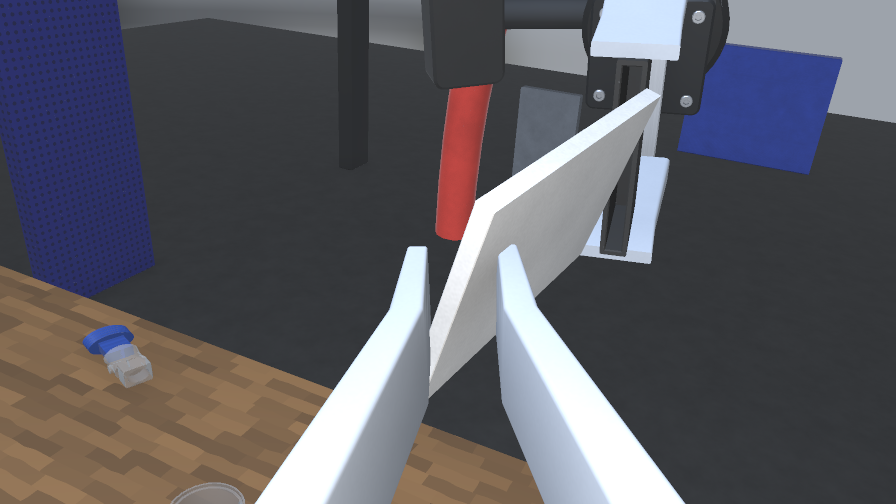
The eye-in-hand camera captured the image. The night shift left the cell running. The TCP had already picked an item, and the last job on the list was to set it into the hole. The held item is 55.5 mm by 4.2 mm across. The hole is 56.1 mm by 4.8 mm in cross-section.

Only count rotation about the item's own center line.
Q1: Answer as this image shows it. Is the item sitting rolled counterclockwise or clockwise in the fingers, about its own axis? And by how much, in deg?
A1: 19.9° clockwise

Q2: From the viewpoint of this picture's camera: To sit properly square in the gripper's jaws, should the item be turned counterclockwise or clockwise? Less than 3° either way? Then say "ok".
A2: counterclockwise
